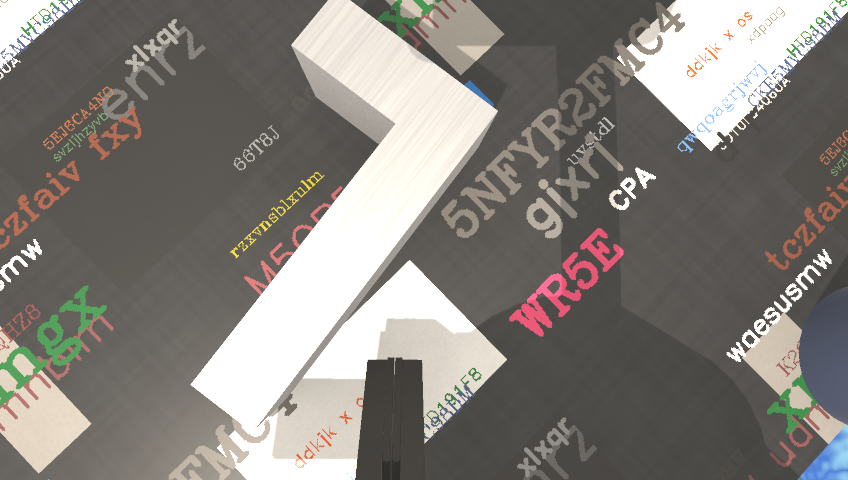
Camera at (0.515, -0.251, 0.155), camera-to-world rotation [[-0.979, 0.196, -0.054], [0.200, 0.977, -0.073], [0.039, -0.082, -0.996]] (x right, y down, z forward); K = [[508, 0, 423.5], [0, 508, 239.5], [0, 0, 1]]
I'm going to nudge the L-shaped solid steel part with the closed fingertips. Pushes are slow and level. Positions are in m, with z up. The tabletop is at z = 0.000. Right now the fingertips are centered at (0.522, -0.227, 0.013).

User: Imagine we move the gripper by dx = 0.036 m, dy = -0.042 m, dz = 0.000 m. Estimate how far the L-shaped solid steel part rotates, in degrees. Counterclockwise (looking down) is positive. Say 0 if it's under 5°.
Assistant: -39

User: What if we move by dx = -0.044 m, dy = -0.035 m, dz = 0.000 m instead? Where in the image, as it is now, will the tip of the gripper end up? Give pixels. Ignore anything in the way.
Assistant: (524, 221)
